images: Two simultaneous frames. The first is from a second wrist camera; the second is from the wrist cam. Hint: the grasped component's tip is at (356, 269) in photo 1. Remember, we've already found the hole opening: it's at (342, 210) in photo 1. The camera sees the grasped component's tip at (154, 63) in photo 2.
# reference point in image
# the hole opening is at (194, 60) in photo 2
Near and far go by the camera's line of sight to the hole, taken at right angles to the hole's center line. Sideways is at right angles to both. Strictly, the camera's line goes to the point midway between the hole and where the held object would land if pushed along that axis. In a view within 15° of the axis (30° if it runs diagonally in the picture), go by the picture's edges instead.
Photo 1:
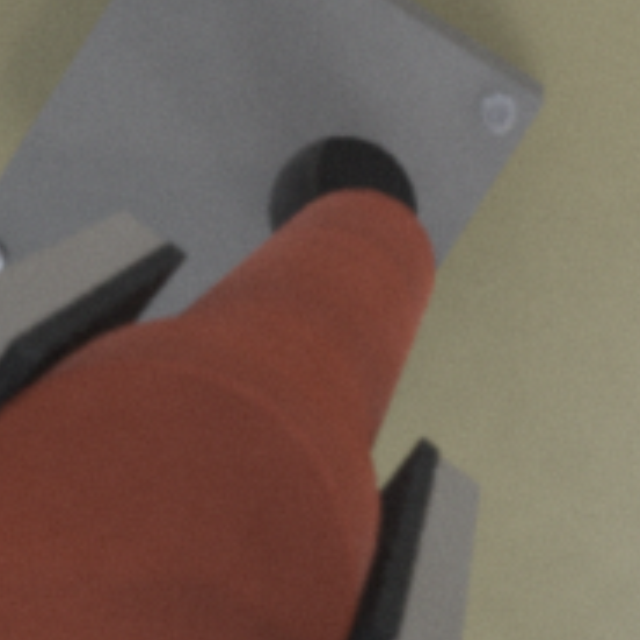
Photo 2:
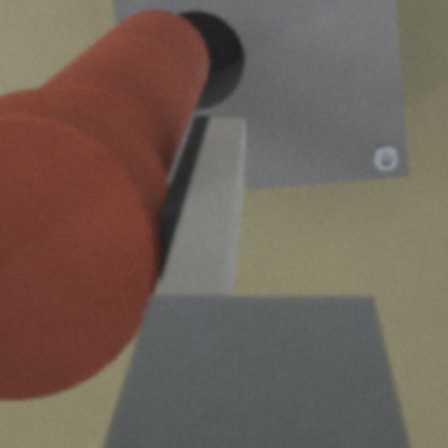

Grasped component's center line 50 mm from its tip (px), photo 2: (67, 182)
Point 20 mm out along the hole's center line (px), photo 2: (180, 90)
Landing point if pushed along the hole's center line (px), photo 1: (370, 249)

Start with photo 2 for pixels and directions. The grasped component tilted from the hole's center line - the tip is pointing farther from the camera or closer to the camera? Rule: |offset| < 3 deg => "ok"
ok
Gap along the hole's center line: 10 mm
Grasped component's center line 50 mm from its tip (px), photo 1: (225, 454)
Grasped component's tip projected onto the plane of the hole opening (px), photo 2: (163, 50)
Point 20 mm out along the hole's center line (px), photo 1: (307, 246)

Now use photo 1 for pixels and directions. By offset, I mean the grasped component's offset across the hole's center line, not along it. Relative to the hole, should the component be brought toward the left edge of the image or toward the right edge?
It should be brought toward the left edge.

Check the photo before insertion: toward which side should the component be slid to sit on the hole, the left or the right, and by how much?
The left, 4 mm
